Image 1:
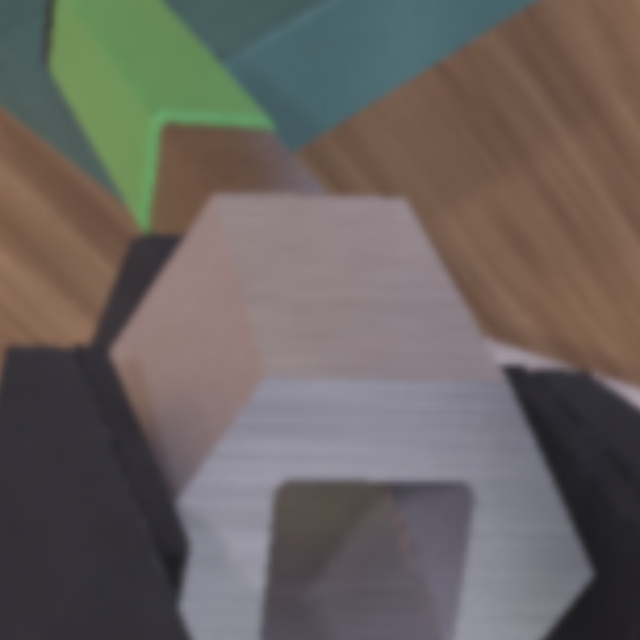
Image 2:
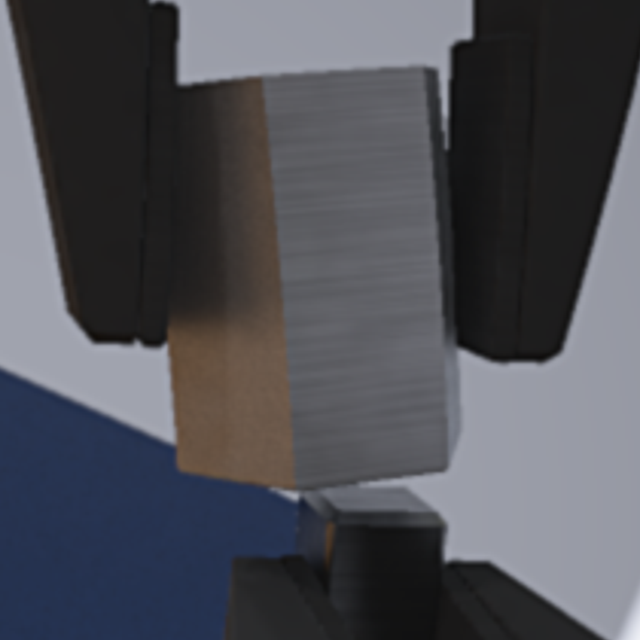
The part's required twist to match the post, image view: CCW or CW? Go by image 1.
CW
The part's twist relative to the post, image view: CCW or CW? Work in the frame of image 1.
CCW
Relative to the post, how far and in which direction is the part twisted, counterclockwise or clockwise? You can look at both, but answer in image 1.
It's twisted 5° counterclockwise.
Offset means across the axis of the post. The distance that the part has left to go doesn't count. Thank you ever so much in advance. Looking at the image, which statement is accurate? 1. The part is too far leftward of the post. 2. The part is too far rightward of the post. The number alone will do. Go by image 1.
1
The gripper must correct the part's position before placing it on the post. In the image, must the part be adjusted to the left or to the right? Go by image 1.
To the right
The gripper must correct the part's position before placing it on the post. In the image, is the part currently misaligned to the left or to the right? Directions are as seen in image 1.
To the left
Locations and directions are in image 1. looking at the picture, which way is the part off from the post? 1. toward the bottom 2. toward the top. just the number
2
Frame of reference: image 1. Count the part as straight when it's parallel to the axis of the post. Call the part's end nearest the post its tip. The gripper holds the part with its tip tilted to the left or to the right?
The tip is tilted to the right.
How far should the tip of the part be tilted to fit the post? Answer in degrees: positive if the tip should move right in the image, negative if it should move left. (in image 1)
-8°
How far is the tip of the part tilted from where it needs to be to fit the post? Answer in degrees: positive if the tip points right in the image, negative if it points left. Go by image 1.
+8°
